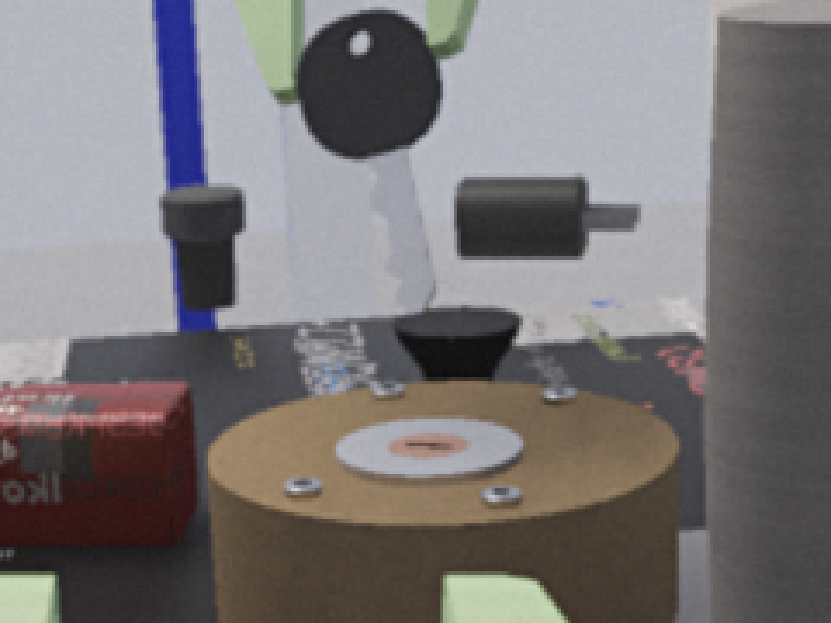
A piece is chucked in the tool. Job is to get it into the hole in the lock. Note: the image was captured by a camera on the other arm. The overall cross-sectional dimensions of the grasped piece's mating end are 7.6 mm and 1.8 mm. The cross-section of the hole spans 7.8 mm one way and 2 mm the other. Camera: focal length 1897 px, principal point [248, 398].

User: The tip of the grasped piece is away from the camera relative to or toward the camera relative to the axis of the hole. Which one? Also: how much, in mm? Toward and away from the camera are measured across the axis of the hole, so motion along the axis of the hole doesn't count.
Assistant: 5.9 mm toward
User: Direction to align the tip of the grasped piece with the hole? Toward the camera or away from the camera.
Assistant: Away
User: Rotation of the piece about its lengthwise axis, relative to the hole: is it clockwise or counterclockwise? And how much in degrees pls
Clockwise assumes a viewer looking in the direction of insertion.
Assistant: Hard to tell from this view: somewhere between 18 degrees clockwise and 16 degrees counterclockwise. A closer look or another angle would help.
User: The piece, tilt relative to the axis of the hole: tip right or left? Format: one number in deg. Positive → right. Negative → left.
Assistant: 10
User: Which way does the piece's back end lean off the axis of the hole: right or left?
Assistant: Left
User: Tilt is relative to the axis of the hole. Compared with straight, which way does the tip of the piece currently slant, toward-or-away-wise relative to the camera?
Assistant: Toward the camera
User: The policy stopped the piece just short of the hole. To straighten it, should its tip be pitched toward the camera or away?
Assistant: Its tip should be pitched away from the camera.
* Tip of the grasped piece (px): [417, 312]
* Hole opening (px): [428, 445]
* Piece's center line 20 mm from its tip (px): [391, 191]
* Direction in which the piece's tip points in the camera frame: [0.20, 0.98, -0.08]
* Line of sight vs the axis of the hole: 72 degrees
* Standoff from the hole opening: 24.2 mm
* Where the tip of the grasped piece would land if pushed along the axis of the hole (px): [422, 456]
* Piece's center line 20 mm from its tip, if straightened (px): [412, 188]
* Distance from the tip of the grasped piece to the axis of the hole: 6.0 mm
